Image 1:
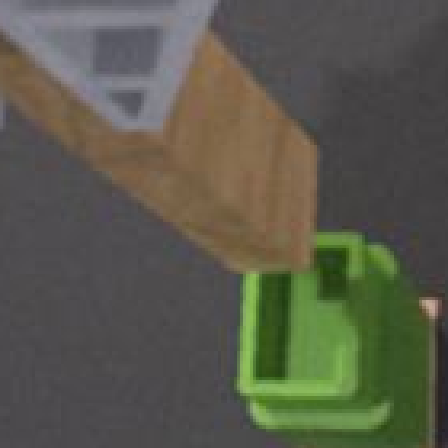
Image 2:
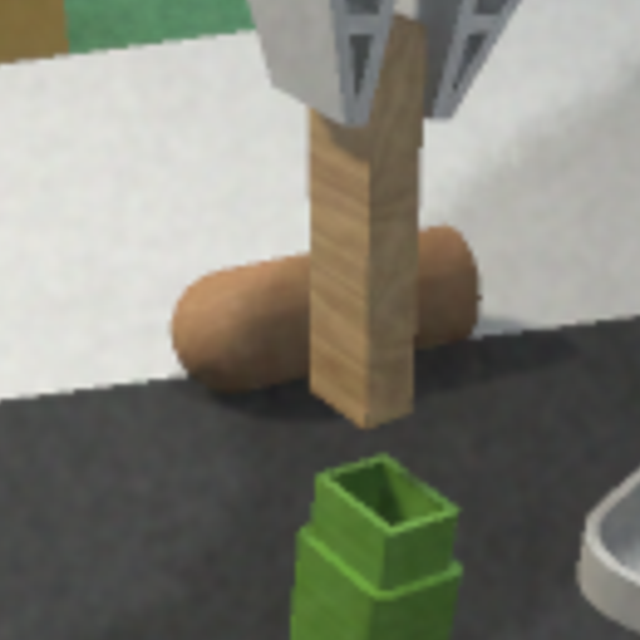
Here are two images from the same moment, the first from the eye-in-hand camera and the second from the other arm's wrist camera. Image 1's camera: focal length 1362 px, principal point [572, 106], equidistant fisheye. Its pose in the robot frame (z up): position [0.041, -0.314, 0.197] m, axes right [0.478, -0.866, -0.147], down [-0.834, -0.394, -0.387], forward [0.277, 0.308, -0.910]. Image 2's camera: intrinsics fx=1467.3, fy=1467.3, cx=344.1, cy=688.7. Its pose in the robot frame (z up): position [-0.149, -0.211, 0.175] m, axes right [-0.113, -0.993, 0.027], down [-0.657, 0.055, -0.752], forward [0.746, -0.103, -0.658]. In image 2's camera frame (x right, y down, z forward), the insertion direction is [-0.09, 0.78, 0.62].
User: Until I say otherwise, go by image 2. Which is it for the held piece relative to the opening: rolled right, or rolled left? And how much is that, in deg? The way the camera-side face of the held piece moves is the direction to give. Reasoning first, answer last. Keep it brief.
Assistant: Across its tip, its midline runs from [337, 409] to [383, 392]
Matched to the opening, that would run from [337, 409] to [383, 392]
So it's rolled about 0°
=> 0°

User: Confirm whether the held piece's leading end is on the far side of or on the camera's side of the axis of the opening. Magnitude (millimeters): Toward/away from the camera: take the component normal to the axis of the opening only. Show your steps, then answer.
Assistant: Image 2: tip at [360, 401], opening at [387, 492]
Image 1: tip at [278, 210], opening at [300, 313]
Let g be the gap along the axis, d the offset away from image 2's camera, and s the offset to the right in image 2
s ≈ -6.0 mm
In image 2 it looks 14.0 mm out along the axis: 0.86 g + 0.51 d + 0.01 s = 14.0
In image 1 it looks -6.6 mm across the axis (down is positive): -1.0 d - 0.06 s = -6.6
Solving: g = 12.2 mm, d = 7.0 mm
=> Far side, 7.0 mm

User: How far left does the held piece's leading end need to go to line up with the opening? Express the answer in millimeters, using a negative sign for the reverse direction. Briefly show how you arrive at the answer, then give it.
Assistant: Tip at [360, 401], opening at [387, 492]
Gap along the axis ≈ 12.2 mm
Pushed straight in, it lands at [353, 467]
Its miss has a component of 36.5 px left
Scale that way ≈ 6.06 px/mm
Offset = 36.5 / 6.06 = 6.0 mm
=> -6.0

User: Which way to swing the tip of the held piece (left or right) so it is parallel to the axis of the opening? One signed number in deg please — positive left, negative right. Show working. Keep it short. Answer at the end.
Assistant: Tip at [360, 401]
30 mm back along its center line: [363, 223]
If it were straight, that would be at [381, 219]
The difference has a component of 17.1 px left
At about 6.73 px/mm, that's 17.1 / 6.73 = 2.5 mm
Its tail end leans asin(2.5 / 30) = 5° that way, so its tip points right
=> 5
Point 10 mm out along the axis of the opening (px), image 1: [279, 292]
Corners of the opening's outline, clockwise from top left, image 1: [260, 247], [349, 246], [343, 382], [251, 381]
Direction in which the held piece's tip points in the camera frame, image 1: [0.17, 0.39, 0.91]
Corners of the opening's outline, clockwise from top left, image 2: [327, 476], [383, 461], [447, 509], [391, 527]
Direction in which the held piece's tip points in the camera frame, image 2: [0.00, 0.74, 0.67]
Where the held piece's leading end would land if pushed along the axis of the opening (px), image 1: [303, 242]

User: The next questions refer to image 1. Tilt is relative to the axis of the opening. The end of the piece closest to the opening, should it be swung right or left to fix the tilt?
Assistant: It should be swung left.

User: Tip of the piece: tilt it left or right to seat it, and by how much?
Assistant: Left by 6°

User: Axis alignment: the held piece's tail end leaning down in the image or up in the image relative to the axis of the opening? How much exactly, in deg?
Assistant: 0°
